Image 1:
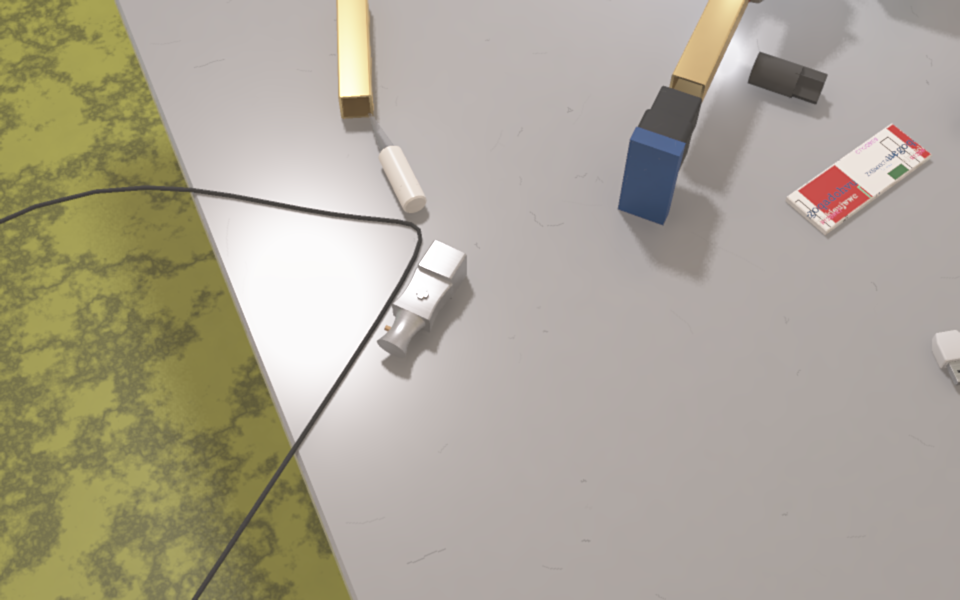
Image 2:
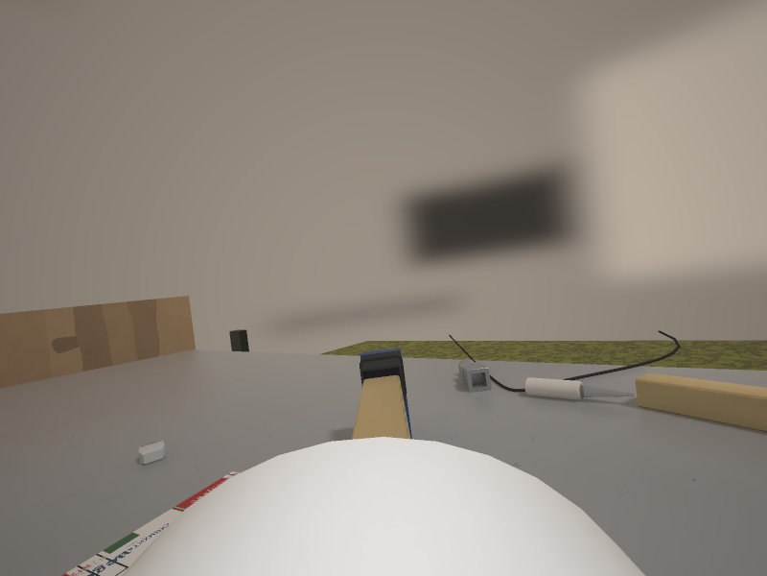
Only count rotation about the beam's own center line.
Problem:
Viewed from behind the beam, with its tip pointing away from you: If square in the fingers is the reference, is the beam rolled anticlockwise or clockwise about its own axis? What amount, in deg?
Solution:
7° anticlockwise
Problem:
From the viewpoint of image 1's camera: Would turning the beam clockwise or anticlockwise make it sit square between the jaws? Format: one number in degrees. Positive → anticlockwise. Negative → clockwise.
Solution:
7
